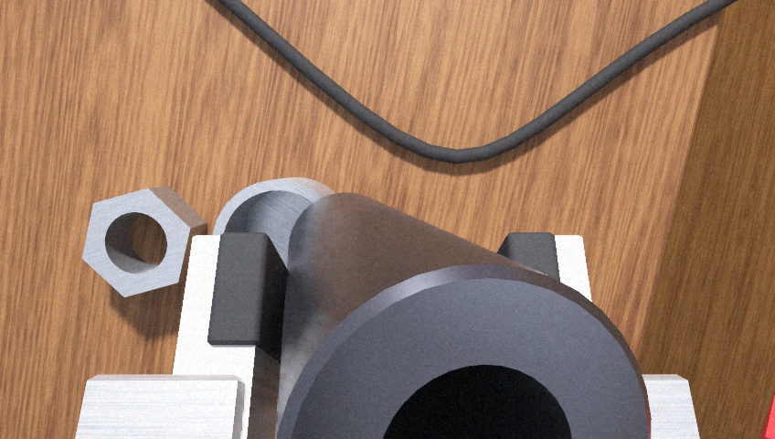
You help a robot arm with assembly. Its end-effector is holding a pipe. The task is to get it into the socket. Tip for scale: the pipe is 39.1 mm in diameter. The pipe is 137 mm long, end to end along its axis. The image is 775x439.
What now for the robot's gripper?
Tilt the pipe's tail end 10° left, pivoting on its leading end. Shift the pipe 24.1 mm left. Then push it straight in.
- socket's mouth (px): [278, 246]
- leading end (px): [345, 249]
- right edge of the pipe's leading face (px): [401, 247]
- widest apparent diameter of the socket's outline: 113 px
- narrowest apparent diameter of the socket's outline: 110 px
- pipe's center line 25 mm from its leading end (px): [353, 262]
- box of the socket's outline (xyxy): [222, 190, 334, 301]
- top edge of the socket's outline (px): [277, 190]
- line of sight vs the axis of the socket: 14°
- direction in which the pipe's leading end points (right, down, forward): [-0.17, -0.10, 0.98]
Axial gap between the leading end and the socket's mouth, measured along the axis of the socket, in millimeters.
Can't tell exactly from nearly end-on: probably 0 to 12 mm. A side view would help.
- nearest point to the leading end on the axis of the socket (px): [275, 248]
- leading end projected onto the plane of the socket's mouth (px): [347, 247]
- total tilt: 10°
